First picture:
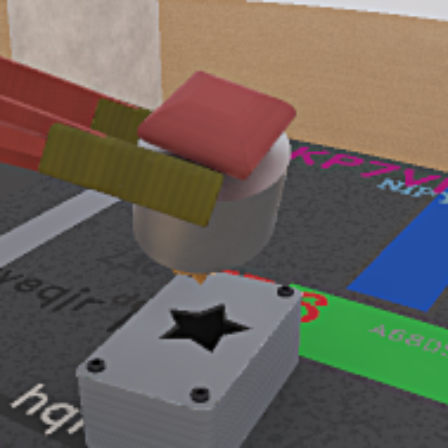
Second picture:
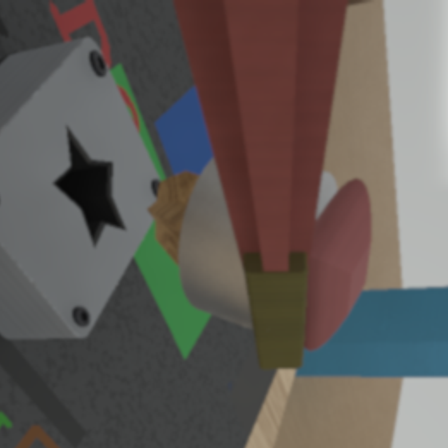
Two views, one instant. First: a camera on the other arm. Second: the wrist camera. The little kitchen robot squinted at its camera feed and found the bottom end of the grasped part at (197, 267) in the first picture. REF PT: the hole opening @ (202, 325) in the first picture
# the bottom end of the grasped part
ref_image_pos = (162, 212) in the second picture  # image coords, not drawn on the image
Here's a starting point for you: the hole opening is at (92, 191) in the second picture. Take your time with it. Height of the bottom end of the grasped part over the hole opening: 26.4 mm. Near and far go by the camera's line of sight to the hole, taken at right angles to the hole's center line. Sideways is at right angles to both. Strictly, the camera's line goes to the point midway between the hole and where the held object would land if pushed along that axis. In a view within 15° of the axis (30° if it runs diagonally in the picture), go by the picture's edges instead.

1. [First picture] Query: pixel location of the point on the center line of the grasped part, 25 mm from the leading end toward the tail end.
(206, 204)
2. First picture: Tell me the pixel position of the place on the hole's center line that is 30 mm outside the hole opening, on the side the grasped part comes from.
(201, 242)
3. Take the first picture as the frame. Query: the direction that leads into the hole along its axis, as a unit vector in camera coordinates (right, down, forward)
[0.03, 0.84, 0.54]
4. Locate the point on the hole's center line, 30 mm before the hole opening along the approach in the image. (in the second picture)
(178, 181)
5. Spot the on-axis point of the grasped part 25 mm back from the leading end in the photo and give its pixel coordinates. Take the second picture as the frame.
(240, 238)
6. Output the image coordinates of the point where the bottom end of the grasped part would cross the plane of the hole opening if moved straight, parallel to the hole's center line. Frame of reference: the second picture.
(86, 219)
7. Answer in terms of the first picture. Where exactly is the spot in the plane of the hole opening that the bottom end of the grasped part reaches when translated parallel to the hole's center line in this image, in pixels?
(199, 341)
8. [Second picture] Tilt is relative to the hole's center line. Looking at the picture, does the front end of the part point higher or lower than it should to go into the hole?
higher
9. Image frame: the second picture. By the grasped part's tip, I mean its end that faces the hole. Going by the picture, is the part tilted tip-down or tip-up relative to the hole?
tip-up
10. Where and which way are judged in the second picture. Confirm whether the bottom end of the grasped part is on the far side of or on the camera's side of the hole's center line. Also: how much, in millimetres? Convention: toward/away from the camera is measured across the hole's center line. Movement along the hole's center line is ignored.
7 mm to the camera's side
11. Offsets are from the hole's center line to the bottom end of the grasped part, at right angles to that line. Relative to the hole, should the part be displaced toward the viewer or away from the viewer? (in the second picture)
Away from the viewer
